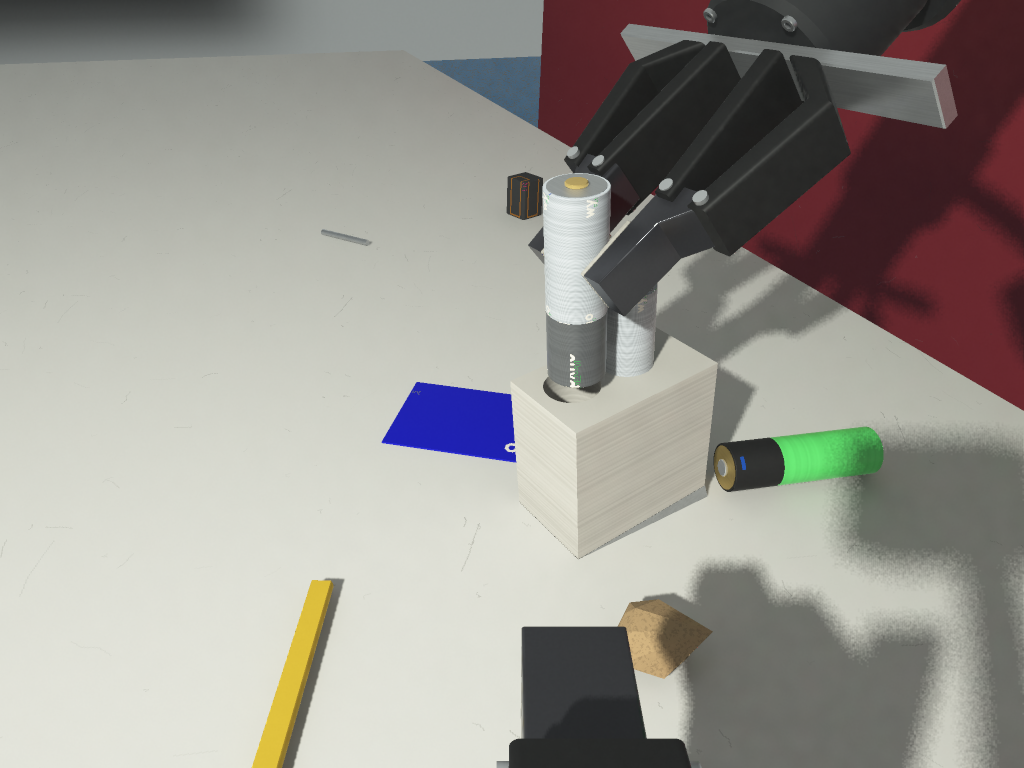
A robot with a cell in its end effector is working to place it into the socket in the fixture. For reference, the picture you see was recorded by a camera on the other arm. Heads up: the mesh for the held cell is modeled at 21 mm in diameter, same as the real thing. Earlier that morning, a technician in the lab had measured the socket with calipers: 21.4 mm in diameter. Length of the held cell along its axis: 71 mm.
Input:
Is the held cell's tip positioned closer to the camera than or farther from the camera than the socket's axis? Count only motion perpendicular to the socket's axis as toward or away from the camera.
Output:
Closer
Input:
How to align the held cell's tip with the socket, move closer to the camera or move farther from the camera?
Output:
Farther
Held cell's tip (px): (576, 371)
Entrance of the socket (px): (572, 385)
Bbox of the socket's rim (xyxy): [543, 369, 601, 403]
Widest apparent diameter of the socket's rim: 58 px
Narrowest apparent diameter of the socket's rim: 34 px
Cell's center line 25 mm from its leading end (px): (576, 311)
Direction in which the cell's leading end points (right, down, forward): [0.05, 0.80, 0.59]
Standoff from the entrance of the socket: 7.8 mm
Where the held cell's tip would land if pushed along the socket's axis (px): (576, 388)
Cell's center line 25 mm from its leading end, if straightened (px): (575, 310)
